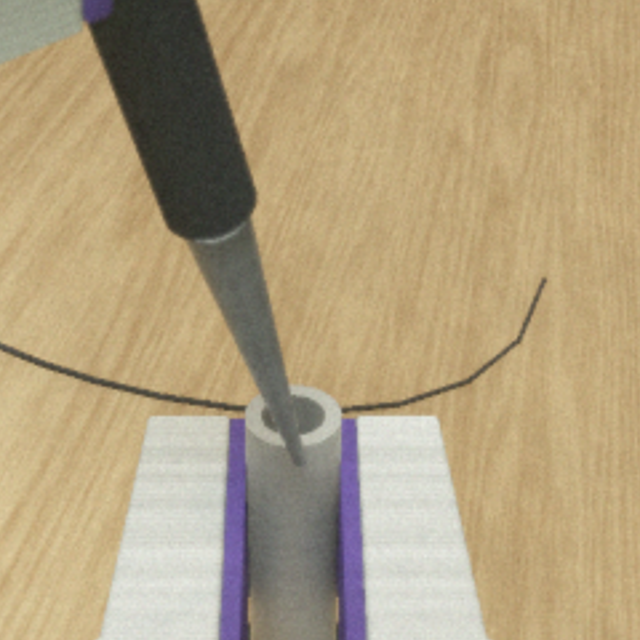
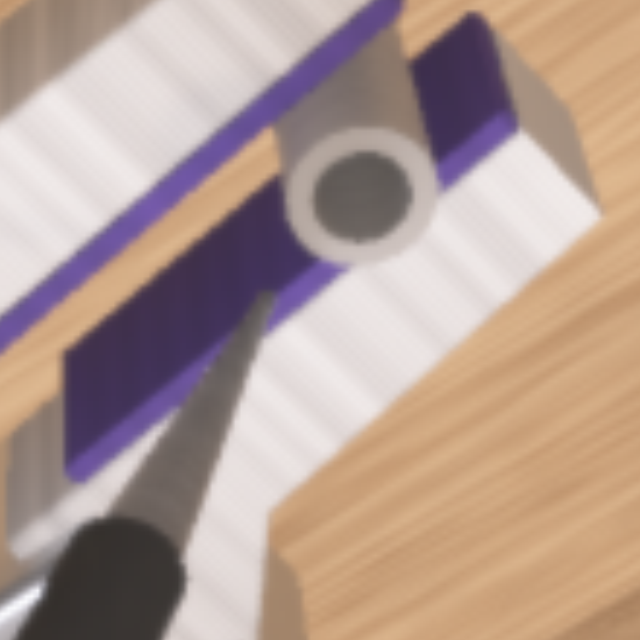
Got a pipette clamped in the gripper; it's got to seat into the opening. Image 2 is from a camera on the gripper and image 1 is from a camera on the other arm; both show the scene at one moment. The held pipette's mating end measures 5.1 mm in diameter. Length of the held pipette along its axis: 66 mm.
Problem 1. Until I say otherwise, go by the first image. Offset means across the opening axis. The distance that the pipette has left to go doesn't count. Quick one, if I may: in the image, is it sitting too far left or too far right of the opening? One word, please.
right
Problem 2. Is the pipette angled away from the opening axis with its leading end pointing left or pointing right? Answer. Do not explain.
right
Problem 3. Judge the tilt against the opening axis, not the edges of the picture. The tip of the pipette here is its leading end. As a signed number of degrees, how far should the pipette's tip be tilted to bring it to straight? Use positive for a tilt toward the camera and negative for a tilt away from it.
+13°
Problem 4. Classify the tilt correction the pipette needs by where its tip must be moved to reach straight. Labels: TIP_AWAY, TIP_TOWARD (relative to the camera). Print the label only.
TIP_TOWARD
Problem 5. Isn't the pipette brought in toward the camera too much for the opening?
Yes
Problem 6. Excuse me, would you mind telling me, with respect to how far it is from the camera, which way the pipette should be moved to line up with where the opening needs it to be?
Farther from the camera
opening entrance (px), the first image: (293, 415)
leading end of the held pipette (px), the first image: (300, 462)
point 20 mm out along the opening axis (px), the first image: (293, 222)
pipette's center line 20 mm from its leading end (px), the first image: (246, 308)
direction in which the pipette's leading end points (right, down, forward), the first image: [0.21, 0.55, 0.81]
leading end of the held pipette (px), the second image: (267, 298)
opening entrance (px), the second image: (362, 197)
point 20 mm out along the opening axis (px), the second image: (397, 366)
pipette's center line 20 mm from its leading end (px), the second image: (179, 468)
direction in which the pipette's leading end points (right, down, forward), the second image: [0.32, -0.58, 0.75]
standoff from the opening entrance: 1.2 mm
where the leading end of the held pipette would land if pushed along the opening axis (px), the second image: (266, 289)
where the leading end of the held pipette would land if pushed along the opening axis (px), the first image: (300, 472)
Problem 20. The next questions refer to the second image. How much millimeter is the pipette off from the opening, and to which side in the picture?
6.4 mm to the left
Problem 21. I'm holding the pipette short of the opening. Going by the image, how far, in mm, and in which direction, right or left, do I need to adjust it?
6.4 mm, right
